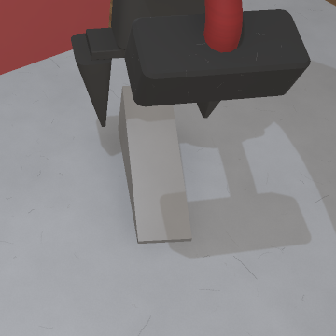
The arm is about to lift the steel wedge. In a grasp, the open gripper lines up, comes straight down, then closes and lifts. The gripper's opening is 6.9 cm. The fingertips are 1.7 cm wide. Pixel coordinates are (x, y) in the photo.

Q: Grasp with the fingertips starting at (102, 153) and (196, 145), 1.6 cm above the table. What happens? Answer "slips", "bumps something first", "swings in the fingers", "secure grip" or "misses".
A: secure grip
